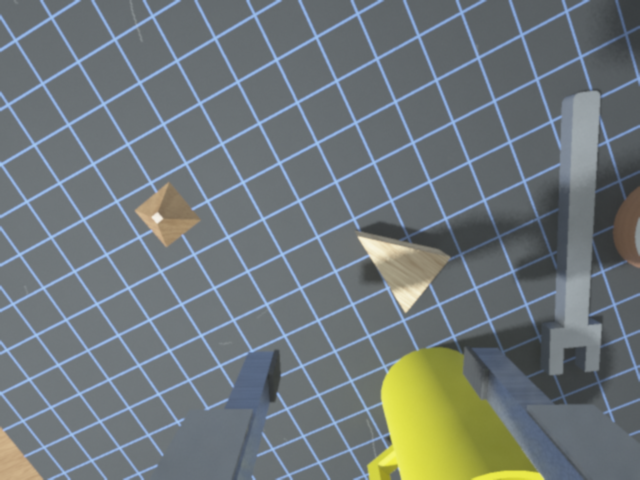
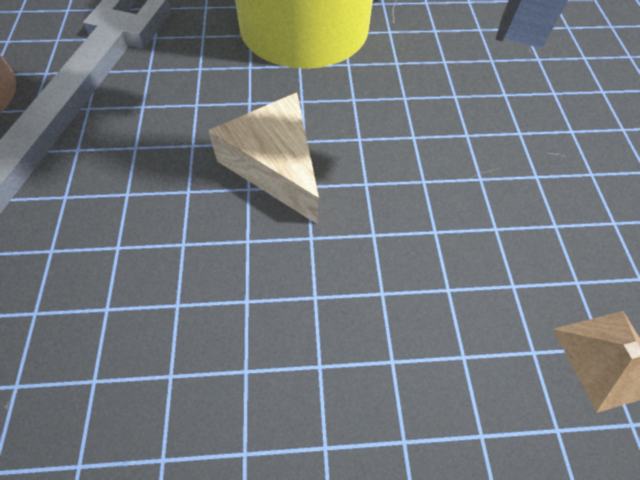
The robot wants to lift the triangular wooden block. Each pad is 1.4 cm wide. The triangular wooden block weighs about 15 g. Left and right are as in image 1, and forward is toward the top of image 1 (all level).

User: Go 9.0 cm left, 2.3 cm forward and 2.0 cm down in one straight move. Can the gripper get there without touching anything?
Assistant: Yes
